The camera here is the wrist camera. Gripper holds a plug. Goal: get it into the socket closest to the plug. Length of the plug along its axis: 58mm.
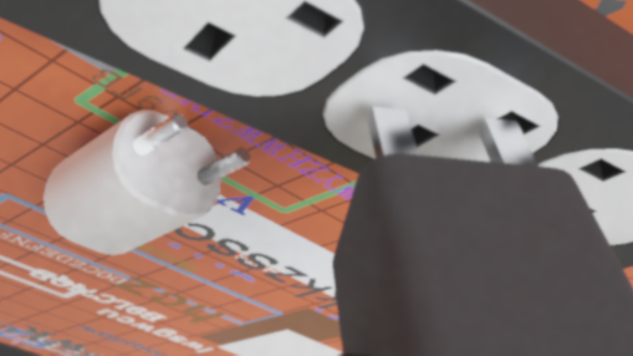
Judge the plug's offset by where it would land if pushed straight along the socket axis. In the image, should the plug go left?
No
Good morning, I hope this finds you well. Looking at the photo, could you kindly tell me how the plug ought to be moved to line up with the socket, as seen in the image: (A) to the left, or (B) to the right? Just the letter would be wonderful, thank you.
B
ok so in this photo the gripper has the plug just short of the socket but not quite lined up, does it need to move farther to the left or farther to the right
farther to the right
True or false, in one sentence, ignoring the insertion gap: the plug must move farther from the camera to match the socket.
False, it must not move farther from the camera.
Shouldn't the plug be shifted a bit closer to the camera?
Yes
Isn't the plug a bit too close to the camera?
No
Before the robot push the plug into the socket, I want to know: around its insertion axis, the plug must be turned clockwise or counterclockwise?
Clockwise
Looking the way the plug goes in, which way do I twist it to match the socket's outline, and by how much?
Clockwise, 25°
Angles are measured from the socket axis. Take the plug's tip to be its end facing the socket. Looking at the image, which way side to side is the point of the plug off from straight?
Left
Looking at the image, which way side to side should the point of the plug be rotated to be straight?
Right
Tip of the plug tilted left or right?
Left
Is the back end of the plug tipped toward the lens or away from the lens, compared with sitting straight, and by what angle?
Toward the lens, 15°
